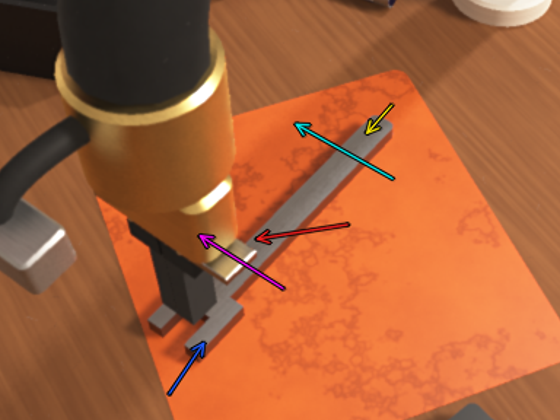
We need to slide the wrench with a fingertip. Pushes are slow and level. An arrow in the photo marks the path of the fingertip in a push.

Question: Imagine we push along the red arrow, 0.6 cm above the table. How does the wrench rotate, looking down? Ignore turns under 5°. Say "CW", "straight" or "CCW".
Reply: straight
